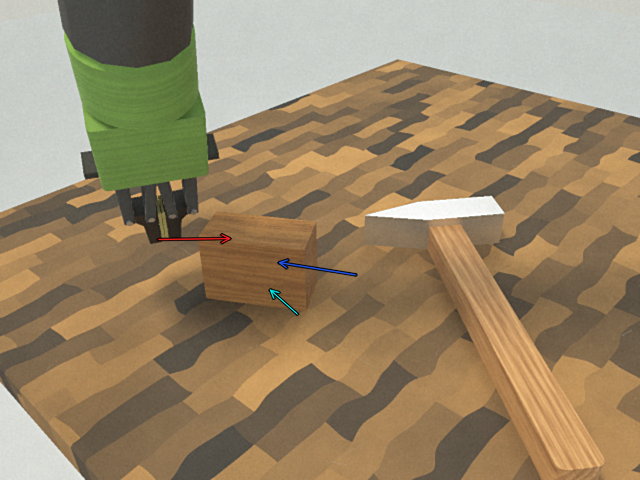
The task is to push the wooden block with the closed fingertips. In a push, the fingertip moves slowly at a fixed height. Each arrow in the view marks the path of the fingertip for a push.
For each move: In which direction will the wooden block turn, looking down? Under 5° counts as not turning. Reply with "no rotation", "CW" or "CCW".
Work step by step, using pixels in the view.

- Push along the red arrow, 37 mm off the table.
Center of mass: (260, 260)
Path: (158, 239) to (229, 238)
Looking along the push, its line passes 21 mm left of the center of mass.
Pushing on the left turns it clockwise.
Answer: CW
